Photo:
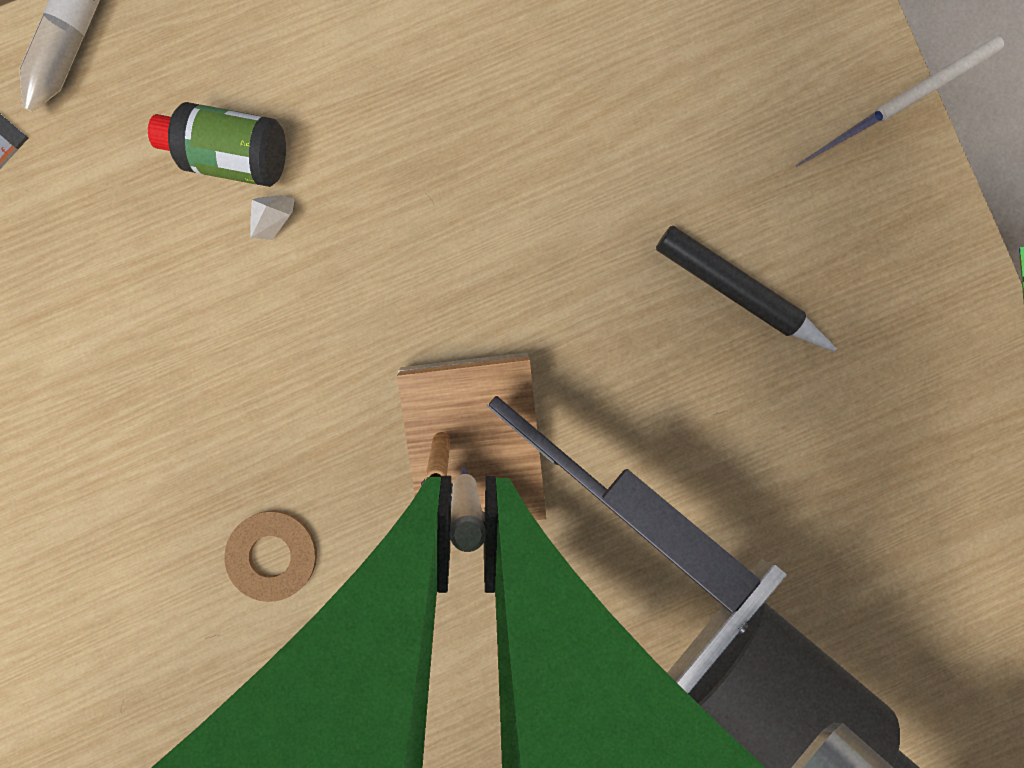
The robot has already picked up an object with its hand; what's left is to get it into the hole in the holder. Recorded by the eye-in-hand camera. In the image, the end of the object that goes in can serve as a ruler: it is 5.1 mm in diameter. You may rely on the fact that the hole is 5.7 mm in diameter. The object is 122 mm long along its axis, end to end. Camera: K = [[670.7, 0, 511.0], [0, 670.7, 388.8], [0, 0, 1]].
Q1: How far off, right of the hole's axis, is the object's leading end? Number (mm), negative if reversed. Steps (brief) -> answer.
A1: Tip at (463,468), hole at (435,480)
Gap along the axis ≈ 1.5 mm
Pushed straight in, it lands at (463,466)
Its miss has a component of 26.7 px right
Scale that way ≈ 2.65 px/mm
Offset = 26.7 / 2.65 = 10.1 mm
=> 10.1
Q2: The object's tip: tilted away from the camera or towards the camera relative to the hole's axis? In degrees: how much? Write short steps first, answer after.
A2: If it were straight, the object would be seen about 19° from end-on
It's seen about 6° from end-on
Its rear end leans 19 - 6 = 13° towards the camera, so its tip points away from the camera
=> away, 13°
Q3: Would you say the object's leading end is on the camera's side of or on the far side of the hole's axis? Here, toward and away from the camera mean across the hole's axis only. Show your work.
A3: Tip at (463,468), hole at (435,480)
Gap along the axis ≈ 1.5 mm
Pushed straight in, it lands at (463,466)
Its miss has a component of 15.5 px towards the camera
Scale that way ≈ 2.52 px/mm
Offset = 15.5 / 2.52 = 6.2 mm
=> camera's side
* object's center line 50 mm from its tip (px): (464,485)
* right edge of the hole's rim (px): (443,480)
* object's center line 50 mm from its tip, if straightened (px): (462,521)
